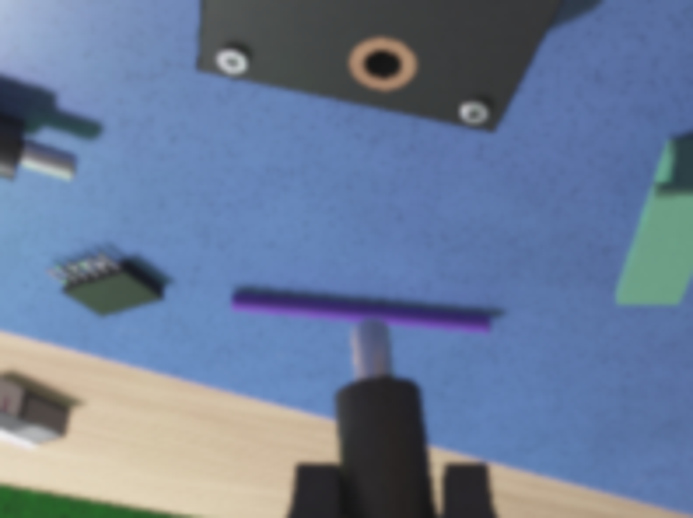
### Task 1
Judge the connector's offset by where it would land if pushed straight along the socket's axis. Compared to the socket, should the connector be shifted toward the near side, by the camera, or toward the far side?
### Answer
Toward the near side, 7 mm.

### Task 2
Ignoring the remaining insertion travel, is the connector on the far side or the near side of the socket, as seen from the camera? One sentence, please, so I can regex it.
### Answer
It is on the far side.

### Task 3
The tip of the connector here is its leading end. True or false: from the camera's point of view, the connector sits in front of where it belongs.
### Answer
False

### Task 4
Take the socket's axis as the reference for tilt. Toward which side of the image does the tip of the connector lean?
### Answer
Left
